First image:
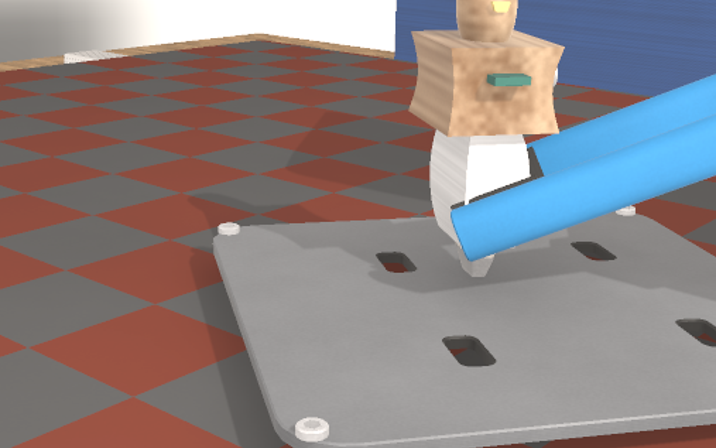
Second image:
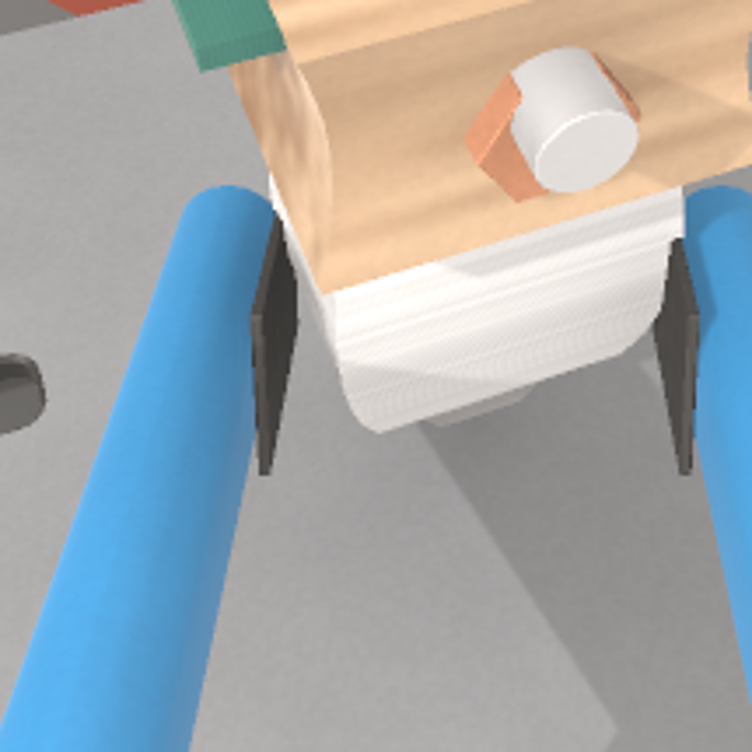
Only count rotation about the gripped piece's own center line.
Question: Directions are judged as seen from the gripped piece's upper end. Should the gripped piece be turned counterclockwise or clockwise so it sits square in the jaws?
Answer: clockwise
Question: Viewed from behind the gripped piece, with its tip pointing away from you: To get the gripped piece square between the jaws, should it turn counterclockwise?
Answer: no
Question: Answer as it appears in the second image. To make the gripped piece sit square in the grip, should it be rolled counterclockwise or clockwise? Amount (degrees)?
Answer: clockwise, 21°
